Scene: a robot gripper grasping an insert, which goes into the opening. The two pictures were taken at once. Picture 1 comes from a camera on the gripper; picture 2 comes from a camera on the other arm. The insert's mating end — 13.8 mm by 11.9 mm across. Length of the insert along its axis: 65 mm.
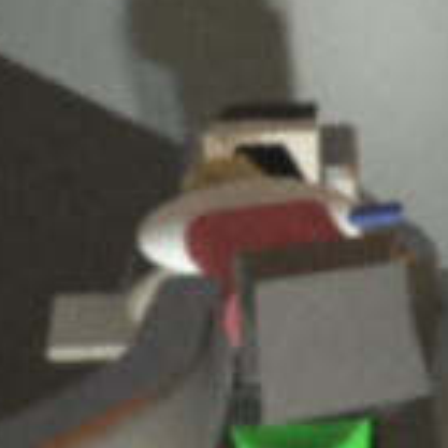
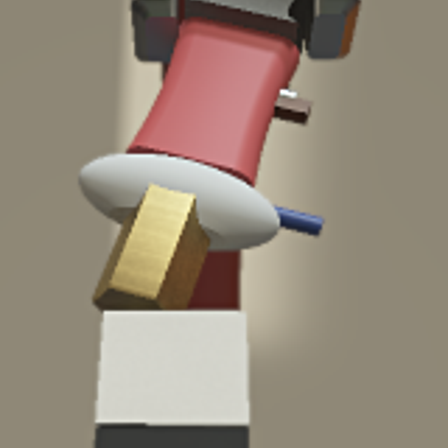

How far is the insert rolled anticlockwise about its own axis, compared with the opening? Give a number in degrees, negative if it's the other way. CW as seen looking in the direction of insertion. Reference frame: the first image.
0.9
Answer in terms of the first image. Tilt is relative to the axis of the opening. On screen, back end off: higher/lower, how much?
Lower, 2.9°
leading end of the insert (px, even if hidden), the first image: (223, 191)
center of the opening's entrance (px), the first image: (262, 183)
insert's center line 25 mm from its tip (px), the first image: (258, 233)
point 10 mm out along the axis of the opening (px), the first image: (259, 195)
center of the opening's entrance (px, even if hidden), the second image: (176, 344)
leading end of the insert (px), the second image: (134, 314)
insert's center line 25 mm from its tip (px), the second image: (186, 182)
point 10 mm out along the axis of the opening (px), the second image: (177, 287)
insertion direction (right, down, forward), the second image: [0.00, 0.89, -0.46]
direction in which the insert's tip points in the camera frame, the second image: [-0.29, 0.88, -0.39]
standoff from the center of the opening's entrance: 5.0 mm
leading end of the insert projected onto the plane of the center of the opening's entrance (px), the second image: (133, 344)
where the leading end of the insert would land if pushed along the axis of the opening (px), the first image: (226, 185)
